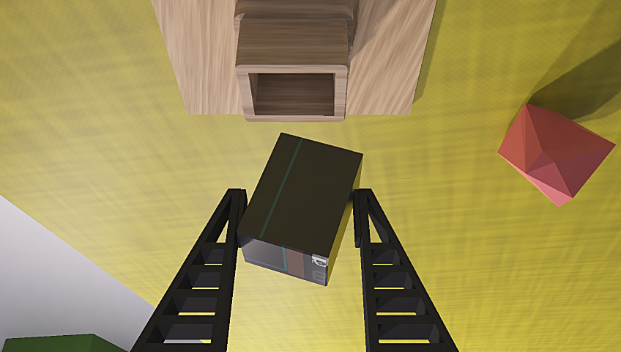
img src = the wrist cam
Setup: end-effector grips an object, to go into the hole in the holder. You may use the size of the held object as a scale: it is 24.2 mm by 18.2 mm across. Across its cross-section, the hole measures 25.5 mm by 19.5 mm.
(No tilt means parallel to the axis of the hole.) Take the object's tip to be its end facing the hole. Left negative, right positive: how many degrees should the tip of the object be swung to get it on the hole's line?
-17.8°
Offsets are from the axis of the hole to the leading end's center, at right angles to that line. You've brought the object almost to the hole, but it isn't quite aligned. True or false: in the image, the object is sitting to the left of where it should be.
False
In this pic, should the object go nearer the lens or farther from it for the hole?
Nearer
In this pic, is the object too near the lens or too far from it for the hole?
Too far
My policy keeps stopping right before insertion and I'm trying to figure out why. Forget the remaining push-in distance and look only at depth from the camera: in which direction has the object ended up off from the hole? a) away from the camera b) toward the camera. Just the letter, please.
a
